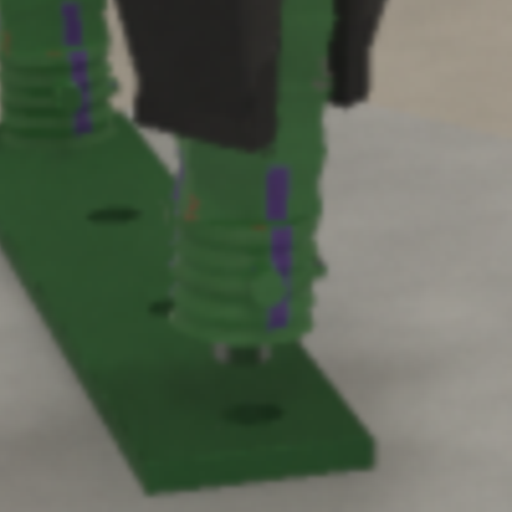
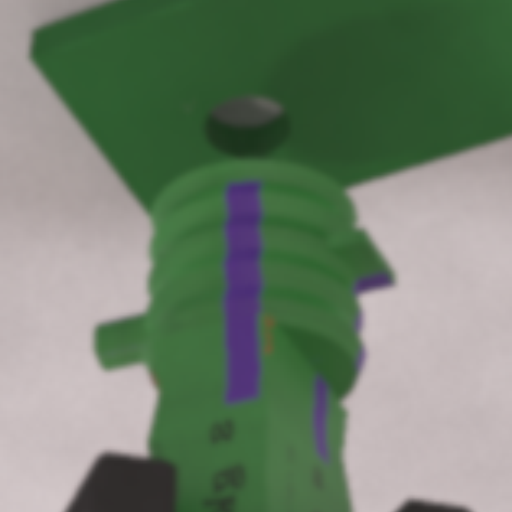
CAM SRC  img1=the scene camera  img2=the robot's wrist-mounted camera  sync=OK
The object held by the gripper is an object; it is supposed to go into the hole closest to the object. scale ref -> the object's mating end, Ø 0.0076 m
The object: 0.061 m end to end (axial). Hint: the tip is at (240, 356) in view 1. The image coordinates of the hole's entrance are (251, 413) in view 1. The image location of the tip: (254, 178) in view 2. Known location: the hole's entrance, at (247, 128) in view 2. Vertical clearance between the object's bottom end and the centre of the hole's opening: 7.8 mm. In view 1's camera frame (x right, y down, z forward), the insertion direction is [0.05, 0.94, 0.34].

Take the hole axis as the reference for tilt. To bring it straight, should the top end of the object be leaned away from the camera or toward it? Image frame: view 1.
Lean it 3 degrees away from the camera.
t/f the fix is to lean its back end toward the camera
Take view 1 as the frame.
false
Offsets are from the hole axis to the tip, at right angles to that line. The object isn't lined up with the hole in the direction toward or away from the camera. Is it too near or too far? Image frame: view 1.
Too far
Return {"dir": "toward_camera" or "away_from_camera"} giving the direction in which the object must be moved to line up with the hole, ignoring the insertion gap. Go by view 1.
{"dir": "toward_camera"}
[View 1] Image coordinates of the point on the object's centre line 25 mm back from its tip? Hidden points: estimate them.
(248, 175)
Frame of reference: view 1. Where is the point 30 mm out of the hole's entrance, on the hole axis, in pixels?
(239, 194)
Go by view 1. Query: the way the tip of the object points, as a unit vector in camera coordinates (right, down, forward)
[-0.05, 0.92, 0.39]
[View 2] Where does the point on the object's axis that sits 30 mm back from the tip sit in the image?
(254, 482)
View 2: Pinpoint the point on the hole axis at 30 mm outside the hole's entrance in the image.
(256, 386)
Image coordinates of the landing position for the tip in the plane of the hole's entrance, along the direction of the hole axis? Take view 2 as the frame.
(251, 119)
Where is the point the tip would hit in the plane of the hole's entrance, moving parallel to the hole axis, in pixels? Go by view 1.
(243, 412)
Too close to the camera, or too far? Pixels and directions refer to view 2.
Too close.
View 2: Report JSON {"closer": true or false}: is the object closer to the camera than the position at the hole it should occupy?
{"closer": true}
